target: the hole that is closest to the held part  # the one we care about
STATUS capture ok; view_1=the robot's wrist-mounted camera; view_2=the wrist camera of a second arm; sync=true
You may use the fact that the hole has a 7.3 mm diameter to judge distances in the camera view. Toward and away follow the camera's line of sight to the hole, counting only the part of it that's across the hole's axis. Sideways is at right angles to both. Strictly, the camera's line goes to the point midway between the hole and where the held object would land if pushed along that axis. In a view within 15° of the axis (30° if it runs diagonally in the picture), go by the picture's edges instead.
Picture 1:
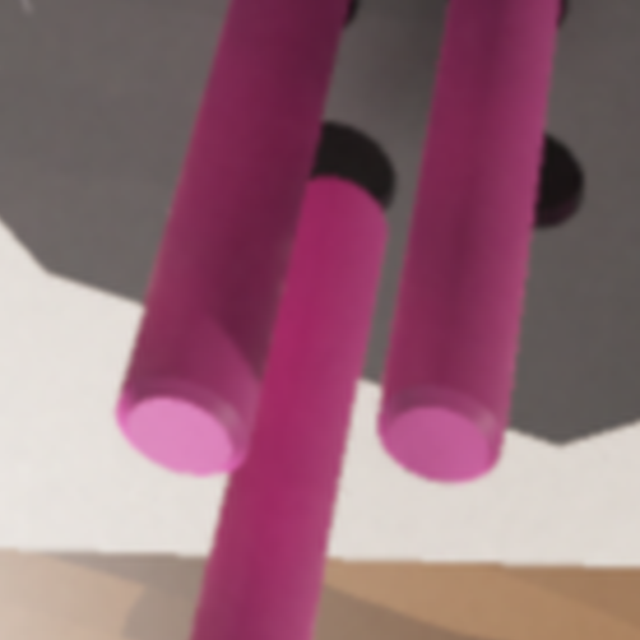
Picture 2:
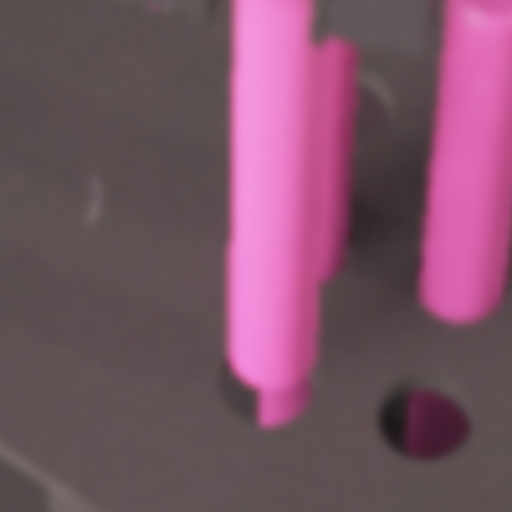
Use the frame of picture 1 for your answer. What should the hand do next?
It's lined up and straight, so guide it straight in.
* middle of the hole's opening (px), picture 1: x=340, y=173
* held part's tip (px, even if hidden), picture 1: x=339, y=215
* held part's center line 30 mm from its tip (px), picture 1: x=267, y=563
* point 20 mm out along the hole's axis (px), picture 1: x=294, y=385
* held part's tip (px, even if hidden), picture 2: x=273, y=356
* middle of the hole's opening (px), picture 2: x=266, y=381
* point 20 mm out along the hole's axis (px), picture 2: x=270, y=241
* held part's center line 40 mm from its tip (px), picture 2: x=283, y=51
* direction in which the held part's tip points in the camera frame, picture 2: [0.00, 0.31, 0.95]
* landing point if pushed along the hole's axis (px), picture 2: x=272, y=383
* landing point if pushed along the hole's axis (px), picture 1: x=347, y=174
